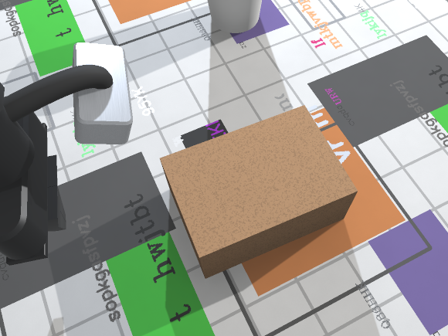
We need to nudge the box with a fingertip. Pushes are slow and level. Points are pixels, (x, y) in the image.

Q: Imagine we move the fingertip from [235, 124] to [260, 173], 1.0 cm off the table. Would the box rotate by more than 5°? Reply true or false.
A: true

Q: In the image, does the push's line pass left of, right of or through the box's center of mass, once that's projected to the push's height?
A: Right of it

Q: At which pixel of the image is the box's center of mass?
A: [255, 190]

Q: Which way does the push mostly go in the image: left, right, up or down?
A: down
